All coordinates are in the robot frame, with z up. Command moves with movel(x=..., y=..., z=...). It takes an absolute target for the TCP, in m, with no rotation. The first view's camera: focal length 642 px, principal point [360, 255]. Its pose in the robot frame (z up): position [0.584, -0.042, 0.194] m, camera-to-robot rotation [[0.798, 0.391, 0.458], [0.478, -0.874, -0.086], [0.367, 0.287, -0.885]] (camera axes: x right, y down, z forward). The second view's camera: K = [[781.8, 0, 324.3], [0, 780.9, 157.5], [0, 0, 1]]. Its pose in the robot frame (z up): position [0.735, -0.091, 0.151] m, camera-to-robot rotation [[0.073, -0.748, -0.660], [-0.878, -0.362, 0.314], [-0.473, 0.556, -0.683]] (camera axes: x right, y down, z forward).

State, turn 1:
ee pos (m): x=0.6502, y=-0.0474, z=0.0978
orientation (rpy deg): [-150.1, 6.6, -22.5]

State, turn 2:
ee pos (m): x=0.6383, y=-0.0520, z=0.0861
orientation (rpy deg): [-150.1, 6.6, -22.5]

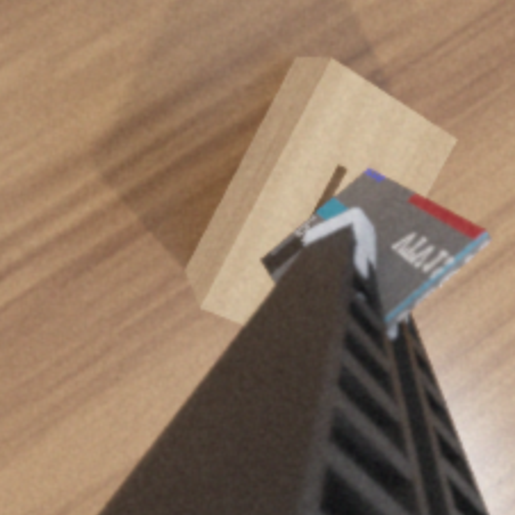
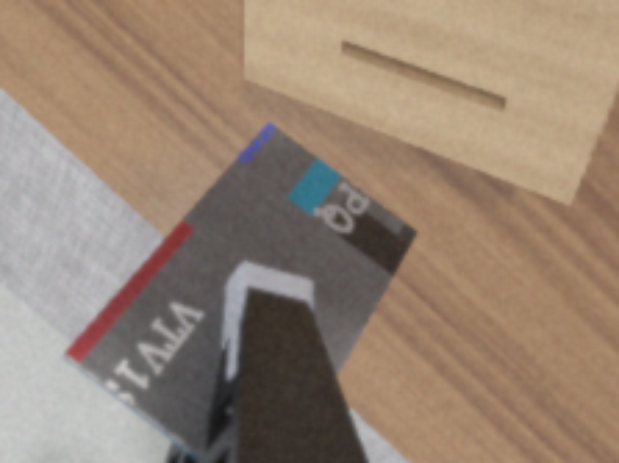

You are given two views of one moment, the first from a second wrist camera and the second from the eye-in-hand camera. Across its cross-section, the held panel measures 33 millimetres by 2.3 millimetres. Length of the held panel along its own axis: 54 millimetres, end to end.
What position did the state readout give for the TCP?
x=0.6383, y=-0.0520, z=0.0861
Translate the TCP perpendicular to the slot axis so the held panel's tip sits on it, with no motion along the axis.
movel(x=0.6481, y=-0.0554, z=0.0861)
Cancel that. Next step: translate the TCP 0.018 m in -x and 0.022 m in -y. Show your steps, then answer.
Now at x=0.6383, y=-0.0520, z=0.0861
Move by x=-0.0180, y=-0.0220, z=0.0000
x: 0.6383 - 0.0180 = 0.6203
y: -0.0520 - 0.0220 = -0.0740
z: 0.0861 + 0.0000 = 0.0861
Answer: movel(x=0.6203, y=-0.0740, z=0.0861)
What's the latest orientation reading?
[-150.1, 6.6, -22.5]
